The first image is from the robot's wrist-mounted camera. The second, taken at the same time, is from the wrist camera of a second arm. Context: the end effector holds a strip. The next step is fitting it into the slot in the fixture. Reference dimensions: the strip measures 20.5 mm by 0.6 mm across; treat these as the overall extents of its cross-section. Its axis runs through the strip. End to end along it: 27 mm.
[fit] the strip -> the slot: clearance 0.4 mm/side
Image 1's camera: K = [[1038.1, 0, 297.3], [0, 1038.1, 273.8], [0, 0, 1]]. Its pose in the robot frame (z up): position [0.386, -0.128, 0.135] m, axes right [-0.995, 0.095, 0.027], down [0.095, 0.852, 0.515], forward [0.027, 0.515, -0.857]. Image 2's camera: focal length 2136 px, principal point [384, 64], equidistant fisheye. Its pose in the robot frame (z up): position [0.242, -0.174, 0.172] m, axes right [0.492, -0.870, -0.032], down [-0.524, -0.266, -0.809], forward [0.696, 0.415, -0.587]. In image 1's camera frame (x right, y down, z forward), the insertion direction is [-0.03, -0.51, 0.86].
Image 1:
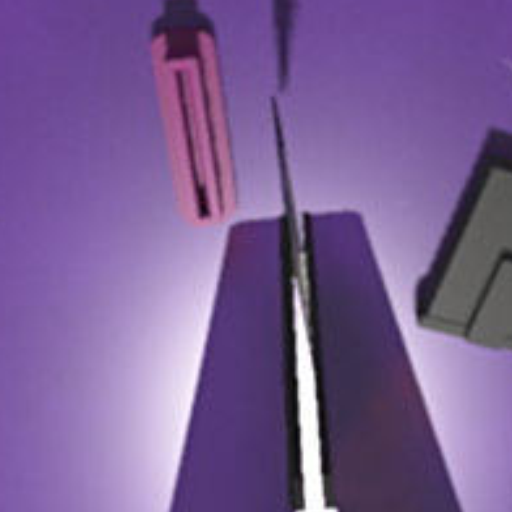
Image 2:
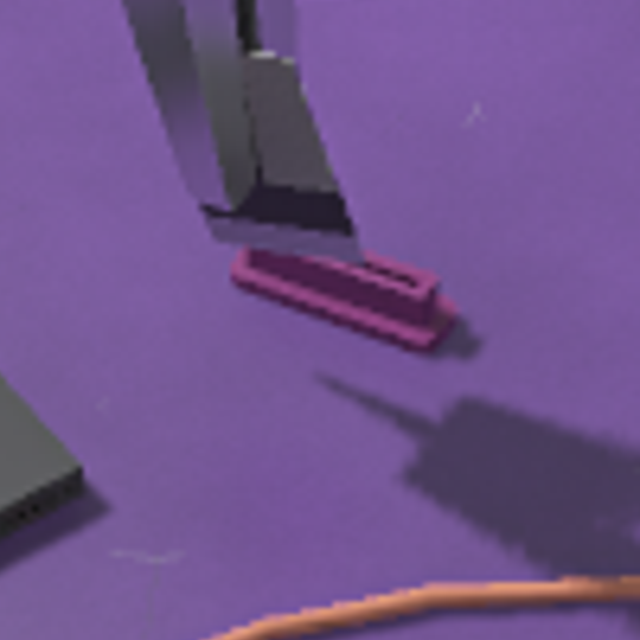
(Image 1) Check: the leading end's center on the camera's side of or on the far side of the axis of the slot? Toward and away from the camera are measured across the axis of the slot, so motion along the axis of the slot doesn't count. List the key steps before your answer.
Image 1: leading end at [280, 164], slot at [193, 146]
Image 2: leading end at [288, 251], slot at [339, 255]
Let g be the gap along the axis, d the offset away from image 1's camera, and s the offset to the right in image 1
s ≈ 11.3 mm
In image 1 it looks 0.4 mm out along the axis: 0.41 g + 0.91 d - 0.09 s = 0.4
In image 2 it looks 0.7 mm out along the axis: 0.75 g + 0.45 d - 0.48 s = 0.7
Solving: g = 9.9 mm, d = -2.9 mm
Final answer: Camera's side
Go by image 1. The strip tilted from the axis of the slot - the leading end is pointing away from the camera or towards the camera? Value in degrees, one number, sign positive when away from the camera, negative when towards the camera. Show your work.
If it were straight, the strip would be seen about 25° from end-on
It's seen about 38° from end-on
Its tail end leans 38 - 25 = 13° away from the camera, so its leading end points towards the camera
Final answer: -13
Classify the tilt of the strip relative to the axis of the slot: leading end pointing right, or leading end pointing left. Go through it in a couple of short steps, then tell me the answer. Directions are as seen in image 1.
Leading end at [280, 164]
20 mm back along its center line: [300, 274]
If it were straight, that would be at [283, 242]
The difference has a component of 20.8 px right
At about 9.09 px/mm, that's 20.8 / 9.09 = 2.3 mm
Its tail end leans asin(2.3 / 20) = 7° that way, so its leading end points left
Final answer: Left
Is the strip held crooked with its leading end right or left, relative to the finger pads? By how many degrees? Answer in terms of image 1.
4° left
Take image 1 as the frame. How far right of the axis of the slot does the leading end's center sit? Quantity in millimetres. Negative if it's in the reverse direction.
11.3
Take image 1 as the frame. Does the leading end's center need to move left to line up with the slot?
Yes
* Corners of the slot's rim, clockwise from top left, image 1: [176, 72], [186, 70], [209, 216], [200, 217]
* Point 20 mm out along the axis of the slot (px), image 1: [183, 216]
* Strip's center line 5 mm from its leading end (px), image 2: [275, 217]
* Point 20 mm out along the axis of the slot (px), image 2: [331, 120]
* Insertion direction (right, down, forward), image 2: [0.03, 0.81, 0.59]
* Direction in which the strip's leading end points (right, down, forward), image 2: [0.27, 0.81, 0.52]
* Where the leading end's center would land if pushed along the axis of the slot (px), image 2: [294, 317]
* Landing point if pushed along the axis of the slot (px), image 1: [279, 132]
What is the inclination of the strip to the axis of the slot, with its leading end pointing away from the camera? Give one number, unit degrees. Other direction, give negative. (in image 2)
-4
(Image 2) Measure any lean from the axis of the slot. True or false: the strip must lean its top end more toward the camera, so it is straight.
True
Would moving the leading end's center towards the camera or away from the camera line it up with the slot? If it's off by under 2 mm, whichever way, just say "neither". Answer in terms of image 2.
Away
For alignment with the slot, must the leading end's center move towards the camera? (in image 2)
No
